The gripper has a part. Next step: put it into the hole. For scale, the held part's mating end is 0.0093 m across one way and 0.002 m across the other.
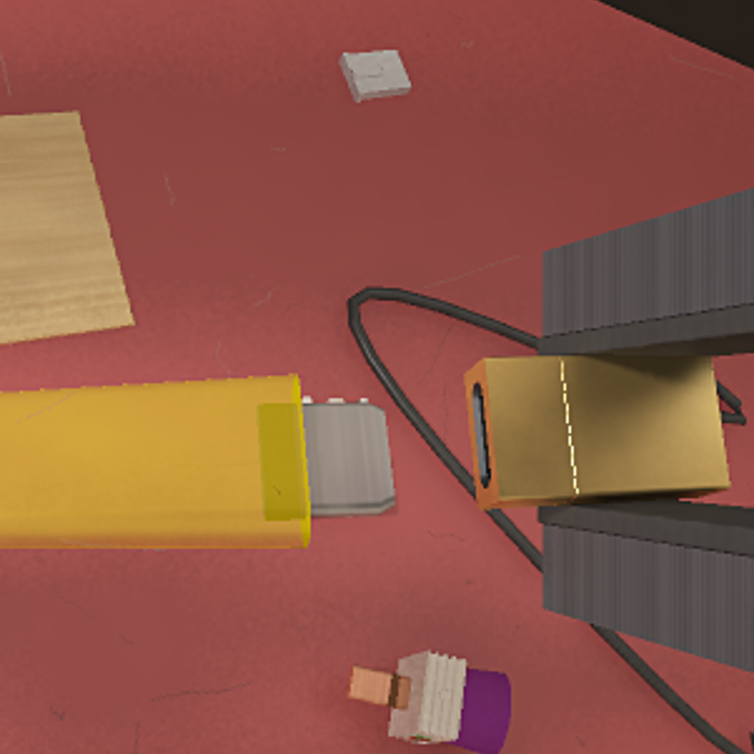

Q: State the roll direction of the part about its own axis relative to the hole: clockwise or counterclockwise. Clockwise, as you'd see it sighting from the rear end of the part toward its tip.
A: counterclockwise

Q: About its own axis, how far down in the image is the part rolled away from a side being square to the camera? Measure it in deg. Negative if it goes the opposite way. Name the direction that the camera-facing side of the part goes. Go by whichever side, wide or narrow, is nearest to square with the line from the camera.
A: -21

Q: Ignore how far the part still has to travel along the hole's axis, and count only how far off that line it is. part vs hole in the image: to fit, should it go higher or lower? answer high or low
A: high

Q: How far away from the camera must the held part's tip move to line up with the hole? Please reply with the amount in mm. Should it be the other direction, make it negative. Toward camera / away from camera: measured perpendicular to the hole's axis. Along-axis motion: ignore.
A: 20.4
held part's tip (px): (387, 457)
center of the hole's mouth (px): (481, 434)
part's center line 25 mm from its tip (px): (51, 467)
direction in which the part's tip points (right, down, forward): [0.98, -0.02, 0.18]
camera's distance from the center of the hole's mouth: 10.2 cm
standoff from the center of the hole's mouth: 14.4 mm
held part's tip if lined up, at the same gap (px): (338, 440)
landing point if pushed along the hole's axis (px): (563, 450)
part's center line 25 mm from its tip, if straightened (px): (51, 472)
